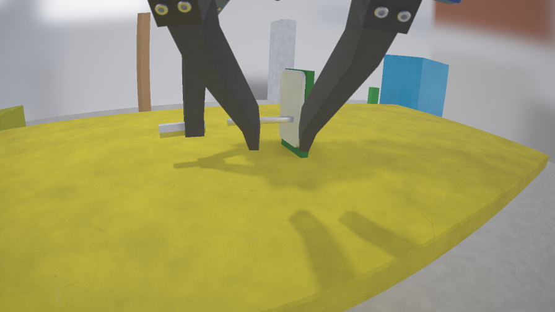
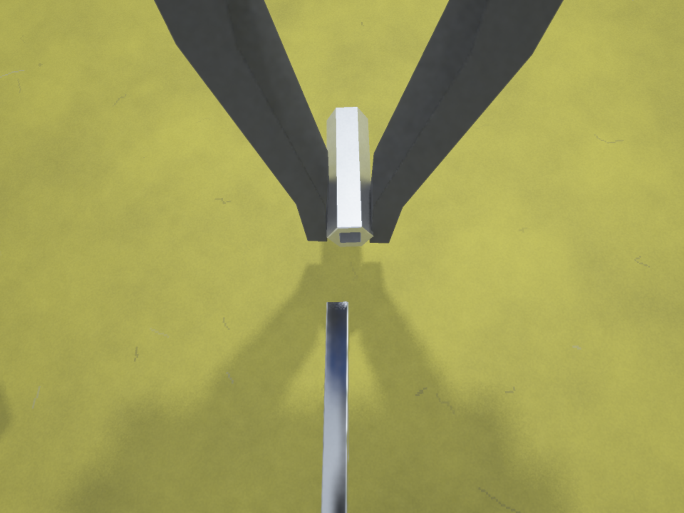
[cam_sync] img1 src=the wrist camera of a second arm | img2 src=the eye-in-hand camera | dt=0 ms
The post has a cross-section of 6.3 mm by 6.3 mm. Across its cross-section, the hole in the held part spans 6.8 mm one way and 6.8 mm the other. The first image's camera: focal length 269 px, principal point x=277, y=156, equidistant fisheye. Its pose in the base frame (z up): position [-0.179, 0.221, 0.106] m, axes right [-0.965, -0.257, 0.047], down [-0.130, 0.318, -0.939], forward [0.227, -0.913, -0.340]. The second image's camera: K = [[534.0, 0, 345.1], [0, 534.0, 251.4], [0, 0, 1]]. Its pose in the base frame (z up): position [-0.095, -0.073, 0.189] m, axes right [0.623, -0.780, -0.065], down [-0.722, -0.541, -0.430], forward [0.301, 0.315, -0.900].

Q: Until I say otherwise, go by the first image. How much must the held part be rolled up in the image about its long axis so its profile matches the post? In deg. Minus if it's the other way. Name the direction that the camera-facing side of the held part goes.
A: -2

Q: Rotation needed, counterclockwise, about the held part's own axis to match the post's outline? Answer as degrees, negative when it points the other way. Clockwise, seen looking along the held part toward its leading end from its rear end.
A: -2

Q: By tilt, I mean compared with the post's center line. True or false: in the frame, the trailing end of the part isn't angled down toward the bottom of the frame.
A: False

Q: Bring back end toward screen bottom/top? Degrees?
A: Toward screen top, 2°

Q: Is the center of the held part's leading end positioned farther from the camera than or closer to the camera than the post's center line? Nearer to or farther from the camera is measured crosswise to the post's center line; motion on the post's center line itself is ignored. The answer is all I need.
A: farther

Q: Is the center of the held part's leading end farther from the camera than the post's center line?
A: yes

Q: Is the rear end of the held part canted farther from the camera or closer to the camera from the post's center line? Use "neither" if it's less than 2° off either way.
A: neither

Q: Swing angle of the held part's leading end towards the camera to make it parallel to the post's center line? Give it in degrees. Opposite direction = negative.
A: 1
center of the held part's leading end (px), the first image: x=204, y=126
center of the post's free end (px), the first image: x=227, y=122
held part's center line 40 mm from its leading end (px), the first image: x=166, y=130
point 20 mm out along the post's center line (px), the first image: x=208, y=123
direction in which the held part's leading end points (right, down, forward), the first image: [0.91, -0.12, 0.40]
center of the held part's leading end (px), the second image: x=350, y=237
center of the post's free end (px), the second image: x=338, y=305
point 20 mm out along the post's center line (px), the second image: x=339, y=244
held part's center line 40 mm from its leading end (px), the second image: x=347, y=137
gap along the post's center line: 24.0 mm
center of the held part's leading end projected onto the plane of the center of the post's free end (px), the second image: x=349, y=309
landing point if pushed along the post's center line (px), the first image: x=226, y=124

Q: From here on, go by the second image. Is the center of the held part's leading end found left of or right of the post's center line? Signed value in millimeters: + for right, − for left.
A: 3.4

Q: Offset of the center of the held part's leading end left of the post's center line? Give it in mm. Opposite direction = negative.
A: -3.4
